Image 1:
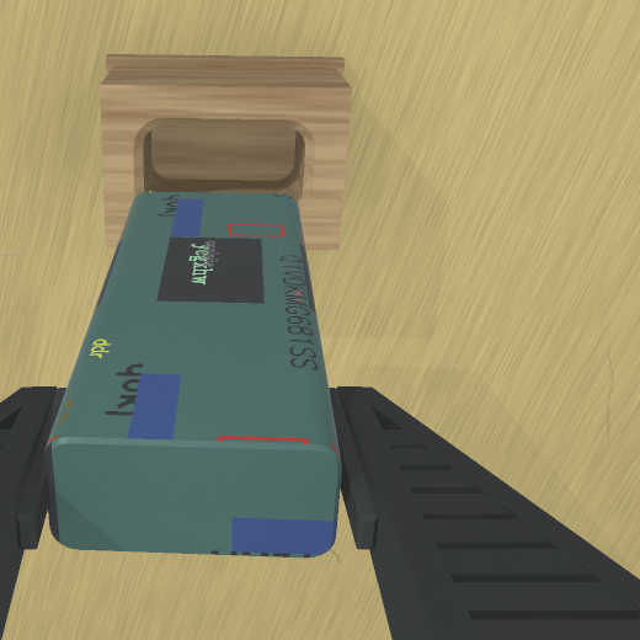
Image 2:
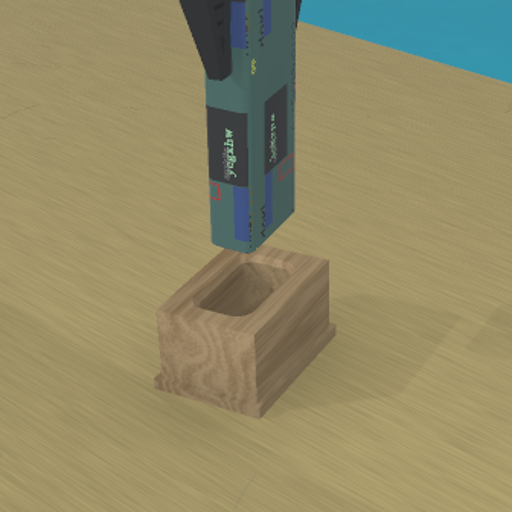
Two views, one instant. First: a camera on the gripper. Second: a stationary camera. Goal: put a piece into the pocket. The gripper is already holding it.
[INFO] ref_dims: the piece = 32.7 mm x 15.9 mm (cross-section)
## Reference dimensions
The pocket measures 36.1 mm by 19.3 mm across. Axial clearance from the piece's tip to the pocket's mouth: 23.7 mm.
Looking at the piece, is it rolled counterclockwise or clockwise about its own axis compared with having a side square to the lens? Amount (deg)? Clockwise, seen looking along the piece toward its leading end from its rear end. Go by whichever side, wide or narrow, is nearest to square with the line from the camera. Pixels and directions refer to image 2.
29° clockwise
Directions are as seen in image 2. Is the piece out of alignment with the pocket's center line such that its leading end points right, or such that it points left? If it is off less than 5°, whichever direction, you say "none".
none
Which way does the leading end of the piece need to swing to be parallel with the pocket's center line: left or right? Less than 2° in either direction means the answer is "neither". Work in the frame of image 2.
neither
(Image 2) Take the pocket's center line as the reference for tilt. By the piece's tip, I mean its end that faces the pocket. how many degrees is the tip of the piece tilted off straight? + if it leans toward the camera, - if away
-2°
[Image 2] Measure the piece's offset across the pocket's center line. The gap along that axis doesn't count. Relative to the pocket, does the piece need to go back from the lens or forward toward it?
Back from the lens, 4.3 mm.
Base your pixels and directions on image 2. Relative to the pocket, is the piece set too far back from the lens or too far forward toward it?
Too far forward toward the lens, 4.3 mm.
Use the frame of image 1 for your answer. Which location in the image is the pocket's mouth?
[223, 170]
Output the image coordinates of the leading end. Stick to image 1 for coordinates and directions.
[214, 229]
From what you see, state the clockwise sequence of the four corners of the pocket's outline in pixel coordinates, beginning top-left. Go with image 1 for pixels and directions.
[142, 126], [307, 129], [302, 213], [143, 210]
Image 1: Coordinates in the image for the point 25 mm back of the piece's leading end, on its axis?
[210, 283]
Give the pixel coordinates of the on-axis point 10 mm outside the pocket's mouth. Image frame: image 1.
[224, 183]
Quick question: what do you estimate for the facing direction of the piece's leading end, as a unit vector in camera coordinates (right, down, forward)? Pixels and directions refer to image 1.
[0.05, -0.42, 0.91]
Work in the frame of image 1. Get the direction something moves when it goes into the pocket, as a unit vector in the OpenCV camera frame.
[0.02, -0.38, 0.92]
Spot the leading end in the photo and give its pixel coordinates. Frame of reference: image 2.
[253, 226]
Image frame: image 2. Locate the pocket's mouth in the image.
[244, 284]
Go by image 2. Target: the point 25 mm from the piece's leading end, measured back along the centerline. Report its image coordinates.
[252, 156]
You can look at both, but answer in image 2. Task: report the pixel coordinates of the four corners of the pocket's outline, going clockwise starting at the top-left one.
[192, 302], [245, 254], [294, 266], [243, 315]
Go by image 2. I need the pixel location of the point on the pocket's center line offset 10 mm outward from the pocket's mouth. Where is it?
[243, 258]
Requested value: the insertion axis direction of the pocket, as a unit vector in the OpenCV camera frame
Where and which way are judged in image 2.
[0.04, 0.80, 0.60]
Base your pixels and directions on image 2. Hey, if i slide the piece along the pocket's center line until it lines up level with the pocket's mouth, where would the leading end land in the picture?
[256, 290]
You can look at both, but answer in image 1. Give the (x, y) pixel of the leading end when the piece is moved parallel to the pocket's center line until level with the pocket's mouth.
[215, 194]
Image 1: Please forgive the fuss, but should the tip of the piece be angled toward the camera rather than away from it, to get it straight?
No
